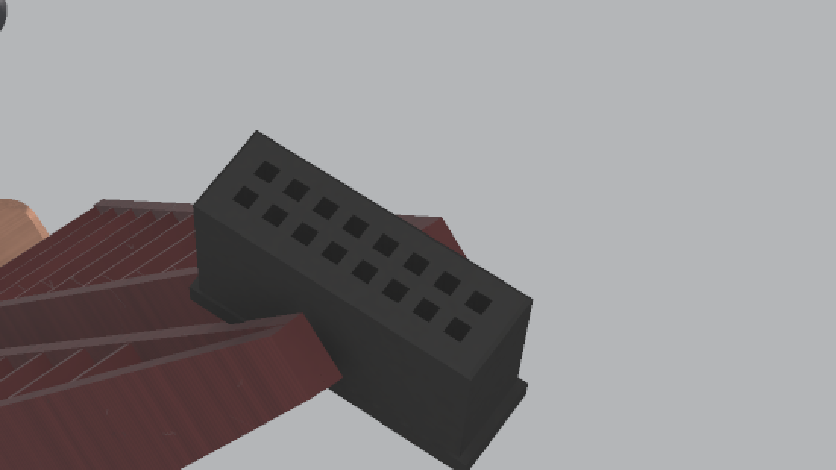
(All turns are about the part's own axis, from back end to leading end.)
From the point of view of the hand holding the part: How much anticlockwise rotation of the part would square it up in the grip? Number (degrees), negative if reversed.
13

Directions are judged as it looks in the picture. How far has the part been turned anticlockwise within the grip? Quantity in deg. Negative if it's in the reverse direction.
13

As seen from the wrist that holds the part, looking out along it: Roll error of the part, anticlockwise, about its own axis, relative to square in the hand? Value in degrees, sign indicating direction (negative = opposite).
-13

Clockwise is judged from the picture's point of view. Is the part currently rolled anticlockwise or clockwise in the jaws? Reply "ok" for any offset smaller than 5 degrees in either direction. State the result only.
anticlockwise
